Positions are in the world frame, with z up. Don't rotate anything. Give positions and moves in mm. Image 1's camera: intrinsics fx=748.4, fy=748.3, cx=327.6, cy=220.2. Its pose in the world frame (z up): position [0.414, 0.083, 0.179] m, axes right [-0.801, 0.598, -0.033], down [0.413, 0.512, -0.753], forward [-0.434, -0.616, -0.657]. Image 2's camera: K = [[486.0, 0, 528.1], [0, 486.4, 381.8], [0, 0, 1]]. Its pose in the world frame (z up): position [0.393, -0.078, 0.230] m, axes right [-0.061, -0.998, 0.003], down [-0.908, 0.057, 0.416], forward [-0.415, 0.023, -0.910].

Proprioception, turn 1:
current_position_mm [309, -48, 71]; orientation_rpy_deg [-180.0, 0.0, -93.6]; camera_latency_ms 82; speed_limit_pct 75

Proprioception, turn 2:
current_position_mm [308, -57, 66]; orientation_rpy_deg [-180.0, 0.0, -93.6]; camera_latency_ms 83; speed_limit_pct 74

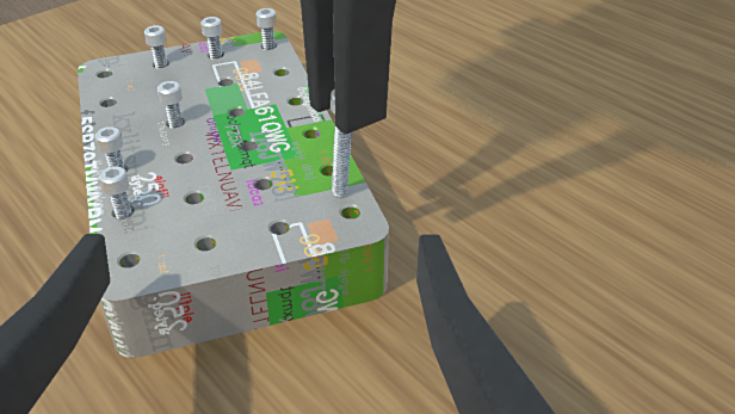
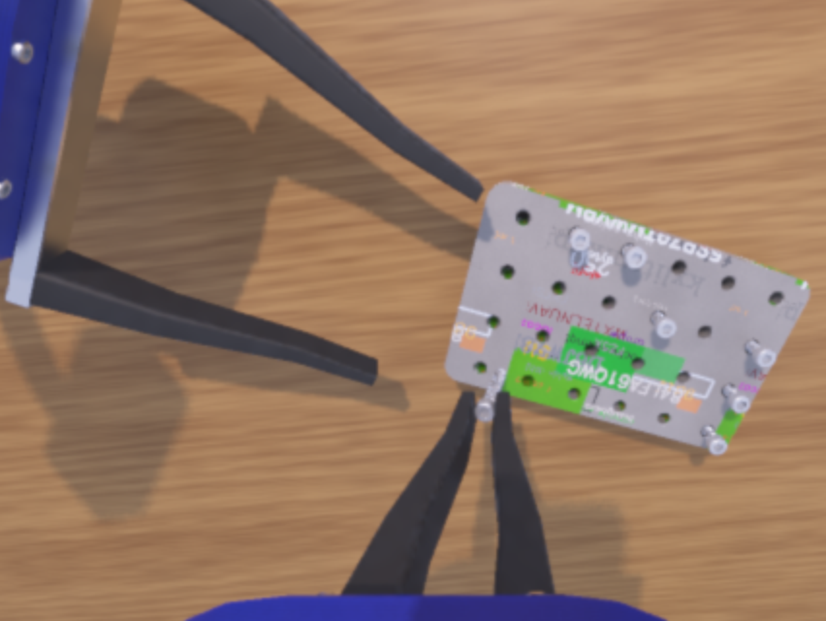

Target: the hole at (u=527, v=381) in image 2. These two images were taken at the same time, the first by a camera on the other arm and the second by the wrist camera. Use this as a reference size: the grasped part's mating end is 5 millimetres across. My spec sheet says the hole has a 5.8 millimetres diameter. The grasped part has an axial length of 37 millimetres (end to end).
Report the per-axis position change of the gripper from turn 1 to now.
[-1, -9, -5]
